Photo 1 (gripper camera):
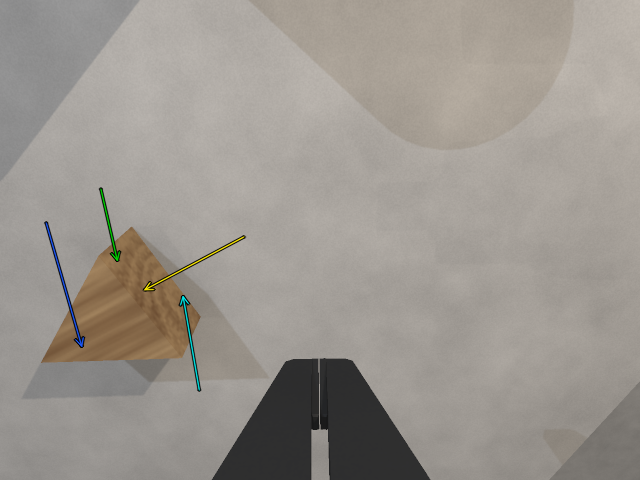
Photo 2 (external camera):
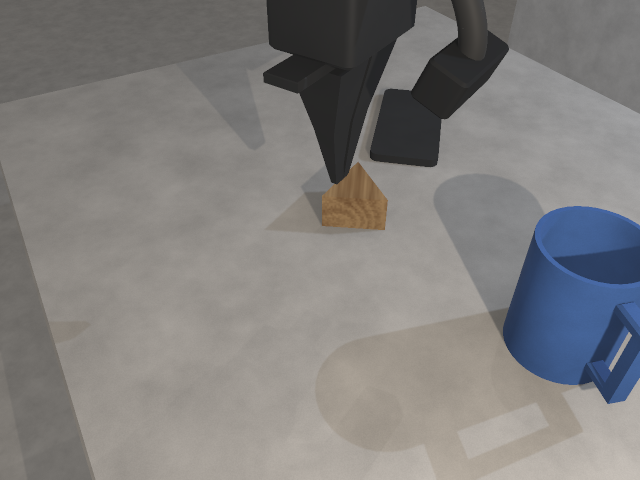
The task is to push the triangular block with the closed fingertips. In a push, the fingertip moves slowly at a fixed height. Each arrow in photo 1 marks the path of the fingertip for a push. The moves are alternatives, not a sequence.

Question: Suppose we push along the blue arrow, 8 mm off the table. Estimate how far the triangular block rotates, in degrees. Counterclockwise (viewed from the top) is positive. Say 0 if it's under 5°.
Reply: 28

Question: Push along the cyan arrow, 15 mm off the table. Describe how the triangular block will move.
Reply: It slides, and turns counterclockwise by about 35° (seen from above).
